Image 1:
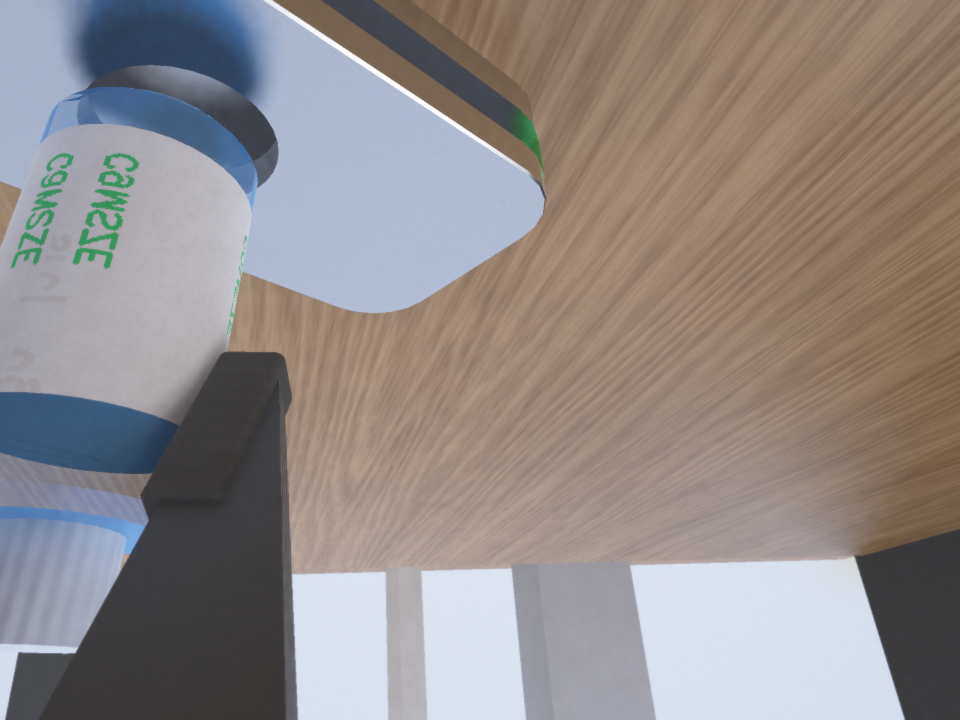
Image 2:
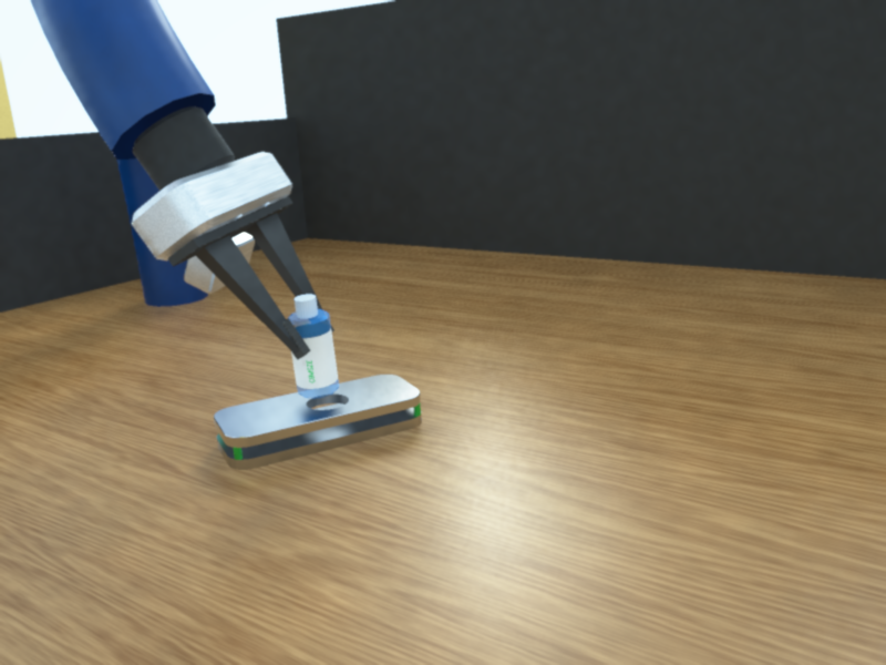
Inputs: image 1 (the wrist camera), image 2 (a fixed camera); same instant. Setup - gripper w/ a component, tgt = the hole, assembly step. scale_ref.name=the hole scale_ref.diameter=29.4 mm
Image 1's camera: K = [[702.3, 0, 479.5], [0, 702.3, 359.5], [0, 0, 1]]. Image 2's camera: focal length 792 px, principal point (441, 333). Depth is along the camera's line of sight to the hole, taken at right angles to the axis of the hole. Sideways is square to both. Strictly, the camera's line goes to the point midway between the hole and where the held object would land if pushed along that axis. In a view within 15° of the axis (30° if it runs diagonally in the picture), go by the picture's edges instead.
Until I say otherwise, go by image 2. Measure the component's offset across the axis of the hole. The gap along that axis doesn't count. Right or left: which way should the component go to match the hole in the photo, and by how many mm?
Right, 5.1 mm

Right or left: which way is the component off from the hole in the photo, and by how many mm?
Left, 5.1 mm

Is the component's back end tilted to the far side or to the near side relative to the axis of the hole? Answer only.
near side

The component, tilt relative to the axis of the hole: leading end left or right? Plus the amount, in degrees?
2° right

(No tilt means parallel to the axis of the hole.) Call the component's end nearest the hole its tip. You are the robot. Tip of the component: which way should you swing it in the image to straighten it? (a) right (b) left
b

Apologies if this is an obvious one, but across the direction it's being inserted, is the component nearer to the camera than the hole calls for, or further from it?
further

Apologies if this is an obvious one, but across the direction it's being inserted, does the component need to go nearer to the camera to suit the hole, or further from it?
nearer
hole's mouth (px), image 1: (182, 141)
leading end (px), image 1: (160, 152)
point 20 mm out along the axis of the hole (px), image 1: (167, 244)
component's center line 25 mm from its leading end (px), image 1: (120, 299)
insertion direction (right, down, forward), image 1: [-0.08, -0.89, 0.44]
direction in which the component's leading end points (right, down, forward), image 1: [0.01, -0.90, 0.44]
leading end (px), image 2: (318, 391)
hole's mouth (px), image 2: (327, 401)
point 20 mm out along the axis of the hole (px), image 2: (324, 374)
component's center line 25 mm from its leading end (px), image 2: (313, 357)
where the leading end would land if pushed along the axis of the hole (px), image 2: (319, 401)
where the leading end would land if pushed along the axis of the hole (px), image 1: (166, 114)

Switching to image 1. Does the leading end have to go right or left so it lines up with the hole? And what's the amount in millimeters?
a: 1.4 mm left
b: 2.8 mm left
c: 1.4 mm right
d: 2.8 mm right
d

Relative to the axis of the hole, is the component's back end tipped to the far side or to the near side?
far side

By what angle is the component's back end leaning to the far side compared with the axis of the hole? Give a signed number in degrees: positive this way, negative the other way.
+2
